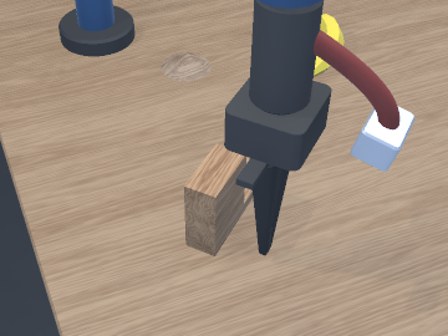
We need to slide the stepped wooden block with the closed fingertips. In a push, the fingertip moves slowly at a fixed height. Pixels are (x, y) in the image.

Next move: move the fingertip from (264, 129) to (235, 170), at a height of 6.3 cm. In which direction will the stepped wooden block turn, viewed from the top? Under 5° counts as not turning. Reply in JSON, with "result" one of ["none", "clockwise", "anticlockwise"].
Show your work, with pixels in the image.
In the image, it goes mostly down.
The center of mass is at (222, 195). Projected to the push's height, it's at (222, 167).
The push's line passes right of the center of mass.
Pushing down, right of the center of mass, turns it clockwise.
Answer: {"result": "clockwise"}
